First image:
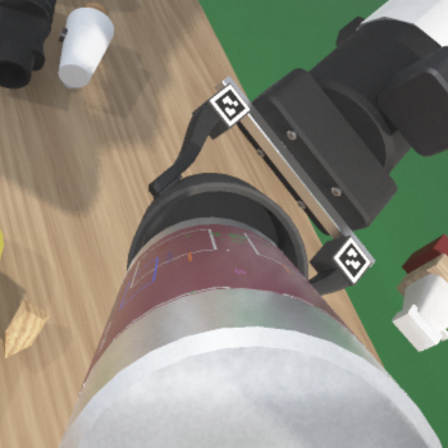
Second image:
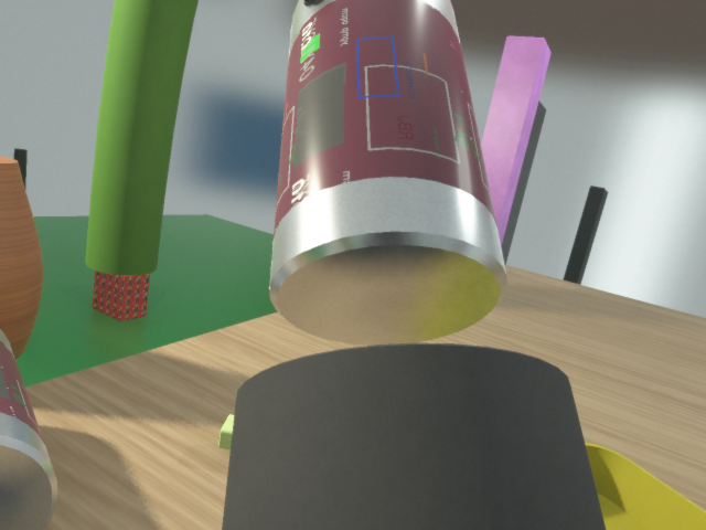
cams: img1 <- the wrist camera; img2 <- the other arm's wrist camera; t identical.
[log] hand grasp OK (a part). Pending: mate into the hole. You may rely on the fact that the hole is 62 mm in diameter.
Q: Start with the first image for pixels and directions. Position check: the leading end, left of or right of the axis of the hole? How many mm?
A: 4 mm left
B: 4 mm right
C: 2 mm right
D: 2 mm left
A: A
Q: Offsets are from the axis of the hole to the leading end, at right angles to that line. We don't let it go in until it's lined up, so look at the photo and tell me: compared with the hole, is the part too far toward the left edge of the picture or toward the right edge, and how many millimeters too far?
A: Toward the left edge, 4 mm
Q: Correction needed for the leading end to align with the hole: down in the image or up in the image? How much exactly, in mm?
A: up, 5 mm
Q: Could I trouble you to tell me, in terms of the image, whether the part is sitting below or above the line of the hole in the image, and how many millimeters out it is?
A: Below, 5 mm
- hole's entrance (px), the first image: (217, 272)
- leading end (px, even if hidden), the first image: (210, 306)
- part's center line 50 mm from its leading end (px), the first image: (220, 368)
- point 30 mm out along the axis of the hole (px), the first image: (223, 295)
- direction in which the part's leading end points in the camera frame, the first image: [0.00, -0.01, 1.00]
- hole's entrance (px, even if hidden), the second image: (399, 402)
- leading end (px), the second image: (387, 304)
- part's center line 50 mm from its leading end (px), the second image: (379, 158)
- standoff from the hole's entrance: 27 mm
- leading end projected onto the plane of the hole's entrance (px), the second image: (393, 409)
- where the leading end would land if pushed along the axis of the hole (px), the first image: (206, 285)
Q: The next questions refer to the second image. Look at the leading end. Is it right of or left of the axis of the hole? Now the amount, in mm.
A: left, 1 mm
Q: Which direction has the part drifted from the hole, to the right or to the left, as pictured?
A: It has drifted to the left.
